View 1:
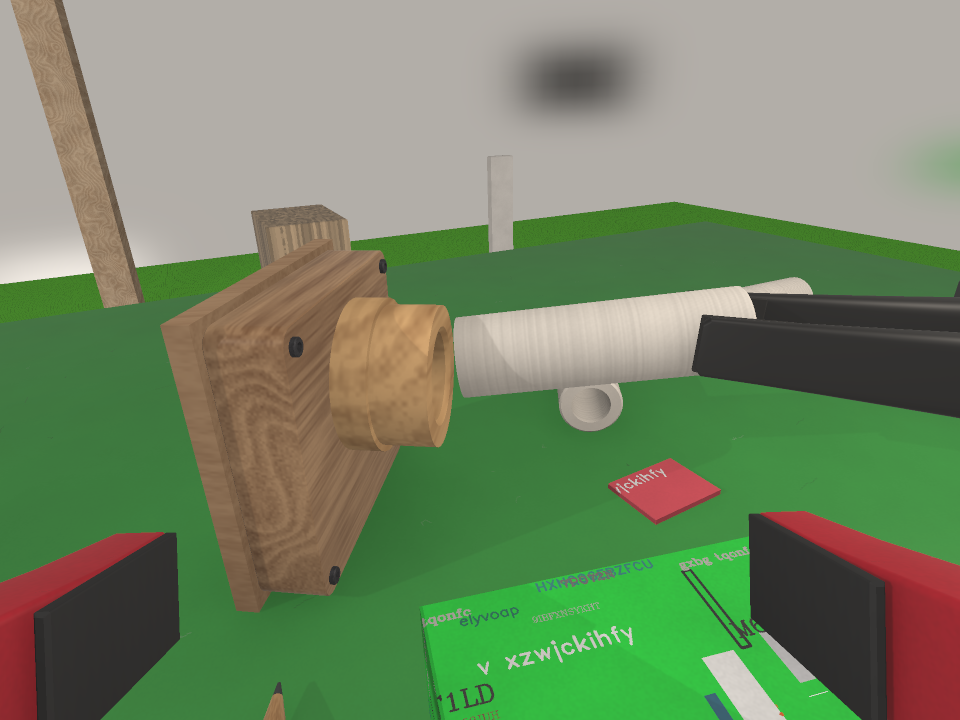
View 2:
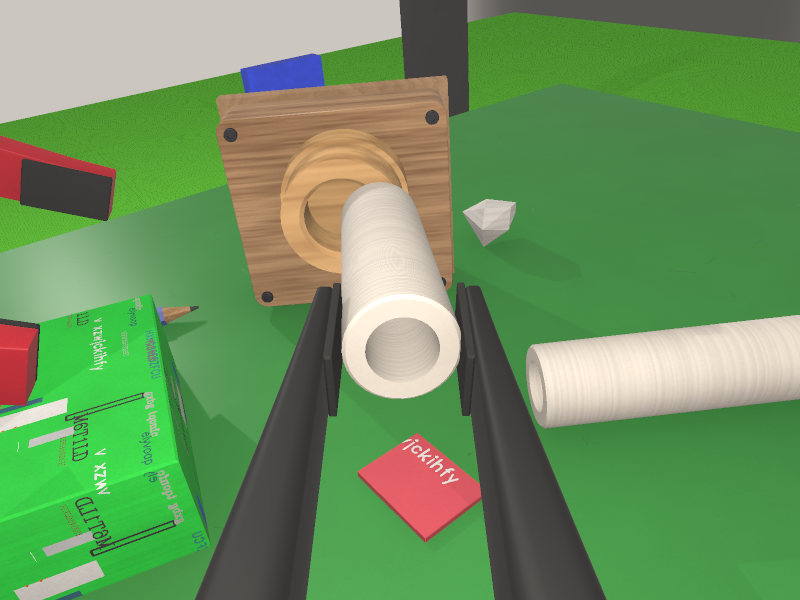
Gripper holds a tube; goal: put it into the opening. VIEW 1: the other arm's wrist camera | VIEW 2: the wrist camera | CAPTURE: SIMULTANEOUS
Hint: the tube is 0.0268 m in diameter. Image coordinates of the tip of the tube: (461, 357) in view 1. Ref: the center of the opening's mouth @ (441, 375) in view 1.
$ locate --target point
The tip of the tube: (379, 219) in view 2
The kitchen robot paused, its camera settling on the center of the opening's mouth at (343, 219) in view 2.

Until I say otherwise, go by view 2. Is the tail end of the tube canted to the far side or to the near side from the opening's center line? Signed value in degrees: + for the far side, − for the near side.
-7
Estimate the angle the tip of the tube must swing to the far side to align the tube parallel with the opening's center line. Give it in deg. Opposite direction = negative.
-7
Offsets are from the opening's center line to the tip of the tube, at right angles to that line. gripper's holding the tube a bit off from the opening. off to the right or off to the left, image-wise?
to the right
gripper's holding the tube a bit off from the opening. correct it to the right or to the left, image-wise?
to the left
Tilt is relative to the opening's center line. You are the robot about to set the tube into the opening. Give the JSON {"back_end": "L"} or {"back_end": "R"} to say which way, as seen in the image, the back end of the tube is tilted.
{"back_end": "R"}
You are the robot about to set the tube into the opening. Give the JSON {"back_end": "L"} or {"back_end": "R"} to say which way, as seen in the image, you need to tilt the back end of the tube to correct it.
{"back_end": "L"}
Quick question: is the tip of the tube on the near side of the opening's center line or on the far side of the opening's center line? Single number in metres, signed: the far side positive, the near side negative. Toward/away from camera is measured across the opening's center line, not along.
-0.0026
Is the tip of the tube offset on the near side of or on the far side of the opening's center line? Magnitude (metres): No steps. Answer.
Near side, 0.0026 m
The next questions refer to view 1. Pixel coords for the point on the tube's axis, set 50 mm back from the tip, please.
(613, 341)
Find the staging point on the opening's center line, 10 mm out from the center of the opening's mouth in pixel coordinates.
(473, 376)
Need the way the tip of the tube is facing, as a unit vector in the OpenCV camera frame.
[-0.99, 0.10, 0.11]
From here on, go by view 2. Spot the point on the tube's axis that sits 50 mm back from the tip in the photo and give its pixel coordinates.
(389, 277)
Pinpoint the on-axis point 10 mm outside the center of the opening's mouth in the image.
(342, 232)
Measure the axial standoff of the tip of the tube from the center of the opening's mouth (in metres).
0.0041 m
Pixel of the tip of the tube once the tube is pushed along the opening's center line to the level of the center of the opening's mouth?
(379, 214)
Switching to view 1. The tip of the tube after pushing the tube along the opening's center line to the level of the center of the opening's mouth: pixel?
(448, 357)
